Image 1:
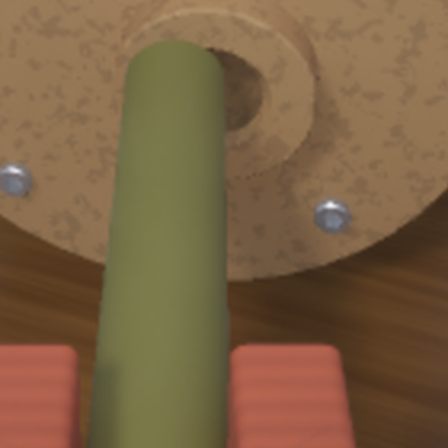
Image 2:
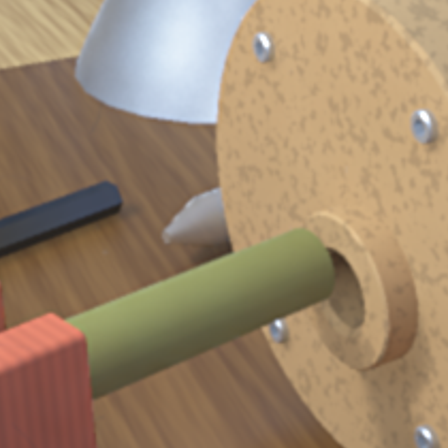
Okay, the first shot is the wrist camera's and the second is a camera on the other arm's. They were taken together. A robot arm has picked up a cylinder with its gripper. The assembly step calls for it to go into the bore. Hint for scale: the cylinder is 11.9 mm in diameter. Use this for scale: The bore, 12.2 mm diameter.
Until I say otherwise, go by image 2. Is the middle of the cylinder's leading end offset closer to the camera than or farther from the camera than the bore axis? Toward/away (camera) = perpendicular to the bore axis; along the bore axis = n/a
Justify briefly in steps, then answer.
Image 2: tip at (309, 264), bore at (338, 292)
Image 1: tip at (174, 81), bore at (212, 98)
Let g be the gap along the axis, d the offset away from image 2's camera, and s the offset downward in image 2
s ≈ -5.4 mm
In image 2 it looks 2.7 mm out along the axis: 0.88 g + 0.48 d + 0.01 s = 2.7
In image 1 it looks -4.7 mm across the axis (right is positive): -0.78 d + 0.63 s = -4.7
Solving: g = 2.2 mm, d = 1.7 mm
=> farther
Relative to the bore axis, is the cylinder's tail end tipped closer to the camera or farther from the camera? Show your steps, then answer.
Tip at (309, 264)
30 mm back along its center line: (148, 331)
If it were straight, that would be at (136, 321)
The difference has a component of 7.0 px closer to the camera
At about 2.57 px/mm, that's 7.0 / 2.57 = 2.7 mm
Its tail end leans asin(2.7 / 30) = 5° that way, so its tip points farther from the camera
=> closer
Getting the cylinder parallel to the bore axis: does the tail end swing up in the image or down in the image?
up
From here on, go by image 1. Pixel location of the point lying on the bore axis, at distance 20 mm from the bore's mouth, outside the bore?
(191, 218)
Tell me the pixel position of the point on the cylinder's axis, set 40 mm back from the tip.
(161, 369)
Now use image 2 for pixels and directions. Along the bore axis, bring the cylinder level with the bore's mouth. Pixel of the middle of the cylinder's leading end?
(321, 260)
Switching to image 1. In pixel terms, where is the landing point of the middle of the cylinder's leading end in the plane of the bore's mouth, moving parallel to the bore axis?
(177, 69)
